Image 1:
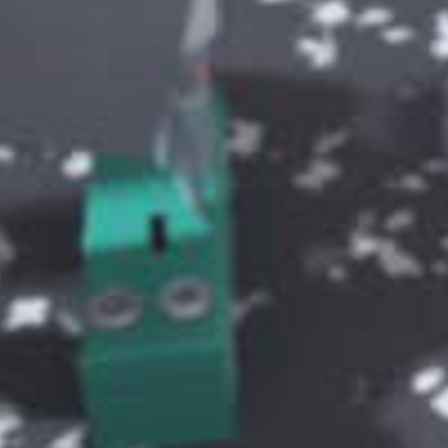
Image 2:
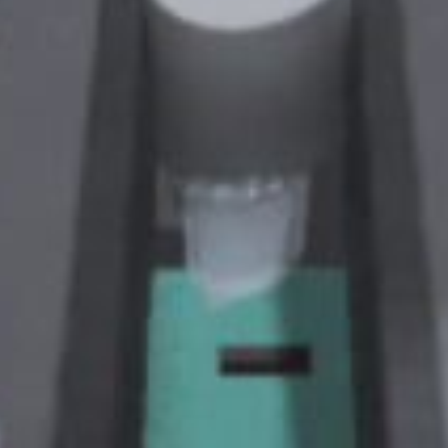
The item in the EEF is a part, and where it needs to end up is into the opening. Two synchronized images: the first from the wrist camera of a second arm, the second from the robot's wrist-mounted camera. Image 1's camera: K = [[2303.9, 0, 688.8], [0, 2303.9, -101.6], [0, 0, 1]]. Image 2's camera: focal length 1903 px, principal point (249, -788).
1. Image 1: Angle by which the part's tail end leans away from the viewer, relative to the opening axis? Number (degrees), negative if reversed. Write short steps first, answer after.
If it were straight, the part would be seen about 52° from end-on
It's seen about 52° from end-on
Its tail end leans 52 - 52 = 0°
Final answer: 0
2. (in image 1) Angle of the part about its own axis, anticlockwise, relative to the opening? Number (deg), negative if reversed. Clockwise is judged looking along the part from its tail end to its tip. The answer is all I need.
20
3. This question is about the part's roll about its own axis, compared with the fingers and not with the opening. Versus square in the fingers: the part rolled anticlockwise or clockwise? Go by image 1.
anticlockwise
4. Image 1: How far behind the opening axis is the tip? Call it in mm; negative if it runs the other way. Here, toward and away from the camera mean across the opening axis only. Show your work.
Image 1: tip at (193, 204), opening at (158, 232)
Image 2: tip at (244, 289), opening at (264, 359)
Let g be the gap along the axis, d the offset away from image 1's camera, and s the offset to the right in image 1
s ≈ 3.7 mm
In image 1 it looks 2.1 mm out along the axis: 0.79 g + 0.62 d - 0.01 s = 2.1
In image 2 it looks -1.4 mm across the axis (right is positive): -0.99 d - 0.1 s = -1.4
Solving: g = 1.9 mm, d = 1.0 mm
Final answer: 1.0
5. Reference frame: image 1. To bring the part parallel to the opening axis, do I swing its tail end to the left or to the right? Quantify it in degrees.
0°
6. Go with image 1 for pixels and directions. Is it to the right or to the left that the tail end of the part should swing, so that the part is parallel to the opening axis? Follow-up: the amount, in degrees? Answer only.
0°
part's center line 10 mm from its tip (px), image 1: (182, 125)
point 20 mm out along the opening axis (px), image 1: (134, 69)
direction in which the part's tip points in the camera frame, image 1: [-0.01, 0.85, 0.53]
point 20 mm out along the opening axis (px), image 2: (266, 219)
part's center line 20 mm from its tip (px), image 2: (247, 144)
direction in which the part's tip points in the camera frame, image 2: [-0.01, 0.79, 0.61]
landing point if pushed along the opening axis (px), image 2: (244, 301)
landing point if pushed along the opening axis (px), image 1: (195, 219)
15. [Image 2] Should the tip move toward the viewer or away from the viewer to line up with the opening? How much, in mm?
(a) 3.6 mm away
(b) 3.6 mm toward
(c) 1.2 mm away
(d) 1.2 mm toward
b
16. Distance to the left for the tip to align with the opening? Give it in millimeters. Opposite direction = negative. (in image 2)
-1.4
